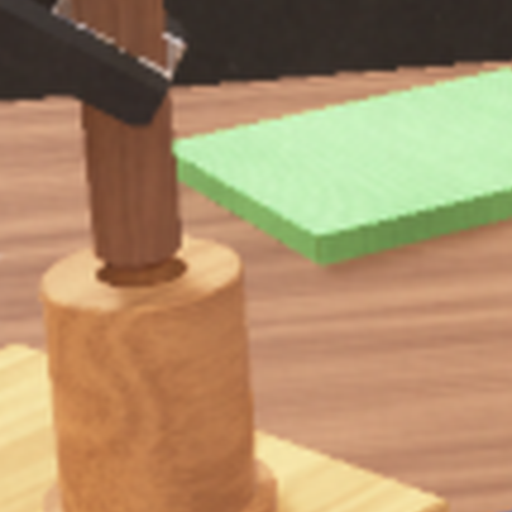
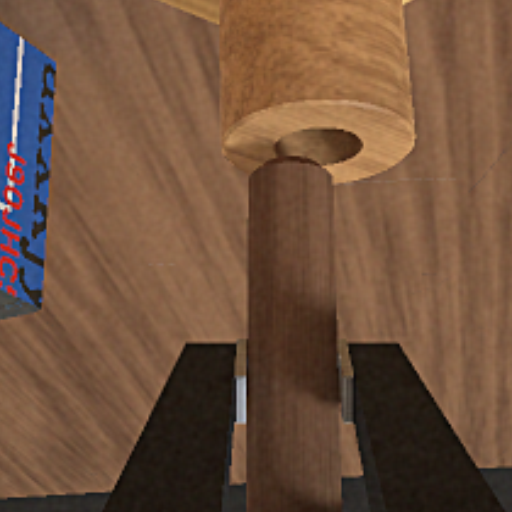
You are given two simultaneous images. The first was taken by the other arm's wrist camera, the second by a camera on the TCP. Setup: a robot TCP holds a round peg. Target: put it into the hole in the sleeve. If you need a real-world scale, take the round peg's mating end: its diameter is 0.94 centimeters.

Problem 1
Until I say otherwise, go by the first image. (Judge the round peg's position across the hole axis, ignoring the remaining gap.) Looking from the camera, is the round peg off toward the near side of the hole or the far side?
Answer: Near side
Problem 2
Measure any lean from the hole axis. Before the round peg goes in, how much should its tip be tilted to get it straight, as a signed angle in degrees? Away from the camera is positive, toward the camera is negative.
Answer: -1.7°
